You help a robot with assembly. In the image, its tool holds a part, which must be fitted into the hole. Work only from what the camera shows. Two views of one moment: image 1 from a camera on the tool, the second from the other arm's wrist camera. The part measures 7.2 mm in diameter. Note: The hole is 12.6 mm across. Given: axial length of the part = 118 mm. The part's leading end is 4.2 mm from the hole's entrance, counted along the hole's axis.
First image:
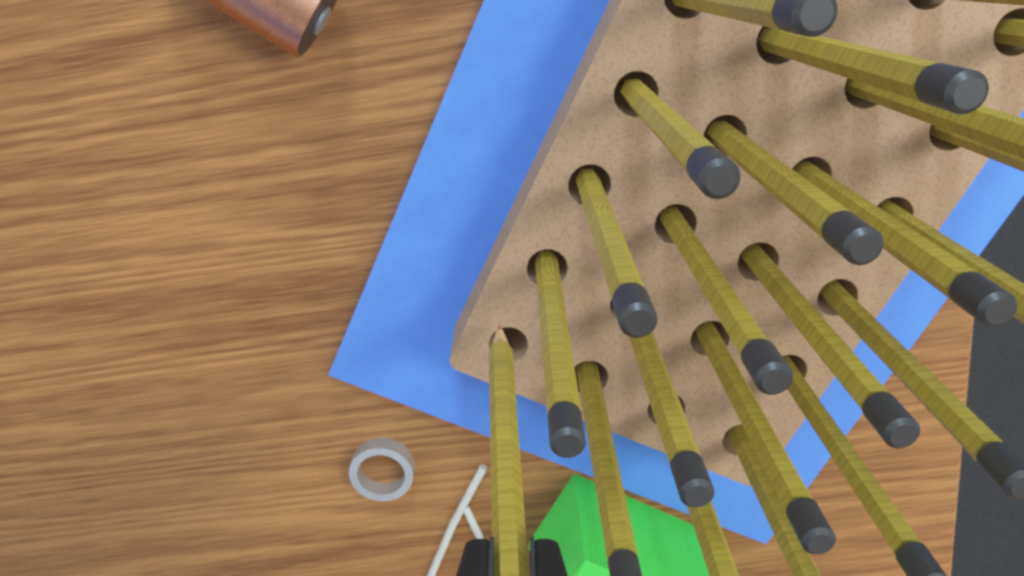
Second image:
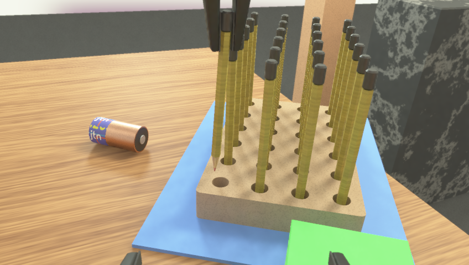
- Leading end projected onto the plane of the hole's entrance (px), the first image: [499, 320]
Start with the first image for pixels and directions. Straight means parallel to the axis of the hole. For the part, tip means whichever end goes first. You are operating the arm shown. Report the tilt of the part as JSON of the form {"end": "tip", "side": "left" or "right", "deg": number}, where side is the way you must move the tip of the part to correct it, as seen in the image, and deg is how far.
{"end": "tip", "side": "right", "deg": 2}
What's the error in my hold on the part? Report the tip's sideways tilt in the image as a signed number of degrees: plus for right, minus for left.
-2°
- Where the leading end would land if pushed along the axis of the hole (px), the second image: [214, 175]
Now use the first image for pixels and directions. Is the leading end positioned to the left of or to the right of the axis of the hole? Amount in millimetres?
Left, 3.0 mm
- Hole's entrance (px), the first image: [508, 345]
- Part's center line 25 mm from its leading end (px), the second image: [216, 143]
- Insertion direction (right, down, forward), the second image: [-0.04, 0.87, 0.49]
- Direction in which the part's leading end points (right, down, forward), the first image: [-0.04, -0.44, 0.90]
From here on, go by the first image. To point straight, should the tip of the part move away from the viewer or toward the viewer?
away
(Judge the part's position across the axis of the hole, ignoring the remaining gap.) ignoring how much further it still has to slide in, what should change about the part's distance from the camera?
make it farther
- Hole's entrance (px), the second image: [220, 182]
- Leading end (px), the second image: [214, 171]
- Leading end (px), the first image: [499, 326]
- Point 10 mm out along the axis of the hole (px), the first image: [508, 359]
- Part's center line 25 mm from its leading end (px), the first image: [501, 368]
